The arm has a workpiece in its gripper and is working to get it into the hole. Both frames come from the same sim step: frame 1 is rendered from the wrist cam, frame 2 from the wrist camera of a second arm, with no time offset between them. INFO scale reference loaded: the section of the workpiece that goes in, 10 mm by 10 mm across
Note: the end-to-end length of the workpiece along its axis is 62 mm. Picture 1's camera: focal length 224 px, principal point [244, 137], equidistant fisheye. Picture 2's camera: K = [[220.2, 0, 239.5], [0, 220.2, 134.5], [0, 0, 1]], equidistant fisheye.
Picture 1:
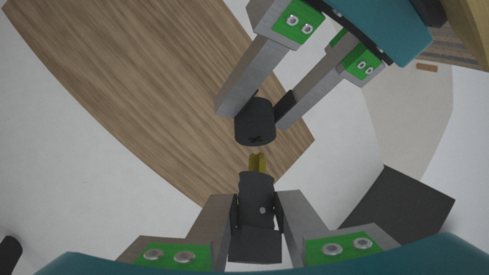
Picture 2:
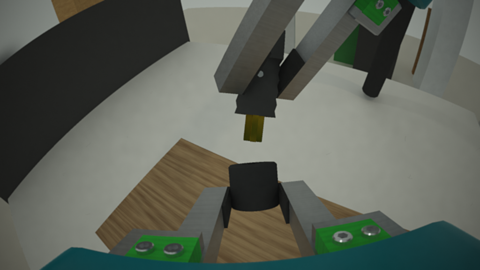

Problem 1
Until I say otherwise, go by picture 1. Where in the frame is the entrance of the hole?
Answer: [255, 139]

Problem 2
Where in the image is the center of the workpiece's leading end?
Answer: [257, 156]

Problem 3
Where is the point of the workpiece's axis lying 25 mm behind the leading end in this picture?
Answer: [256, 195]

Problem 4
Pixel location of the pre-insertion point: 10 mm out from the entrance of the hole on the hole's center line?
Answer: [257, 154]

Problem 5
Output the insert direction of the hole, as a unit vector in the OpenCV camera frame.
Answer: [-0.06, -0.91, 0.42]

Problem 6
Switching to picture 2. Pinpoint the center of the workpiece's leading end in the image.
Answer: [252, 141]

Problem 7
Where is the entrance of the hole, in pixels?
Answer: [251, 163]

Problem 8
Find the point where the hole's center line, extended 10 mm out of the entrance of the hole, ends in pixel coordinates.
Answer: [250, 145]

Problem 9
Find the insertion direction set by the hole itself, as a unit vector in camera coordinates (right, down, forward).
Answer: [0.08, 0.99, -0.07]

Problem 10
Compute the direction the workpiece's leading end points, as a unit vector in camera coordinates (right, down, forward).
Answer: [-0.11, 0.99, 0.05]

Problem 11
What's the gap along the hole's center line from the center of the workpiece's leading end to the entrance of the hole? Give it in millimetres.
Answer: 12.1 mm

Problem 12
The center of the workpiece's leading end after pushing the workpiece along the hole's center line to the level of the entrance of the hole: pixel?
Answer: [254, 163]

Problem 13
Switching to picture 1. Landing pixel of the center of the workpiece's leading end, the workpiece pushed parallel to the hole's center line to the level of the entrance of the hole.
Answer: [255, 138]

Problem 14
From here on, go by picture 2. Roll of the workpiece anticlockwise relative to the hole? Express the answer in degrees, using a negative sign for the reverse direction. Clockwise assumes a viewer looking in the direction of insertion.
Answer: 3.3

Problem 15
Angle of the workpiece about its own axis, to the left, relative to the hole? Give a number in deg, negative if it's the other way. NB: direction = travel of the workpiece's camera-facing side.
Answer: -3.3

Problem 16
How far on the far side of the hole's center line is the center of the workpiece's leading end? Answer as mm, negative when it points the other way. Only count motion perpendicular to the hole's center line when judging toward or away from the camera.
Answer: -2.1

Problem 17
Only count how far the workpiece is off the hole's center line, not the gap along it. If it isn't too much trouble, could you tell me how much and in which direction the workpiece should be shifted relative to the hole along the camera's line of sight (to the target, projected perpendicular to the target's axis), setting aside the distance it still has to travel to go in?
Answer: 2.1 mm away from the camera

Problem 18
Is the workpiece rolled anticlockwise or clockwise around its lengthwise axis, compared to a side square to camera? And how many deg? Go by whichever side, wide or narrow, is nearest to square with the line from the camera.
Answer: 3.9° anticlockwise

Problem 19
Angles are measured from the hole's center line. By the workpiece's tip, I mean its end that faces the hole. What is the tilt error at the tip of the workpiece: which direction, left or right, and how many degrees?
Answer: Left, 10.7°

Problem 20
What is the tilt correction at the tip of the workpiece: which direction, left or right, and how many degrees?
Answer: Right, 10.7°

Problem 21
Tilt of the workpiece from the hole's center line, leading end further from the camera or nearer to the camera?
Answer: further

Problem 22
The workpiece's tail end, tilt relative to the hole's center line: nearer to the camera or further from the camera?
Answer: nearer

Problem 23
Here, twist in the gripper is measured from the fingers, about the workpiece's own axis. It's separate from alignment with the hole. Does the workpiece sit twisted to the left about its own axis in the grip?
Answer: yes

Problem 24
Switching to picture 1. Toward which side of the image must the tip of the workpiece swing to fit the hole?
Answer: Left

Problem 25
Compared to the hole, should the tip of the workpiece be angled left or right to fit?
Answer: Left.
